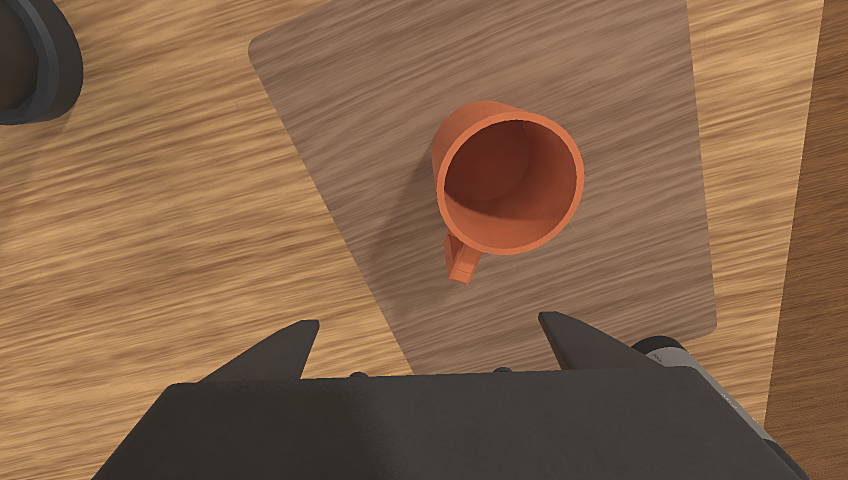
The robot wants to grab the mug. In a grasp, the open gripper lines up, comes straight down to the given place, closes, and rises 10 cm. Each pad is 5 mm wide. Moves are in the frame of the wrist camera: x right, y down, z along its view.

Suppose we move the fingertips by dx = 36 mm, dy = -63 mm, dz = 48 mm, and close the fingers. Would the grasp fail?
No.

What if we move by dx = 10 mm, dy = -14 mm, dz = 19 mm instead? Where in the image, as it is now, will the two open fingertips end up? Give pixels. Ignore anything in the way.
[356, 281] and [549, 274]

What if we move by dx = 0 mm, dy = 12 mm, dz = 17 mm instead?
[331, 342] and [525, 335]

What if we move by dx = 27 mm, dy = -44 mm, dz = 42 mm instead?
[398, 213] and [566, 207]
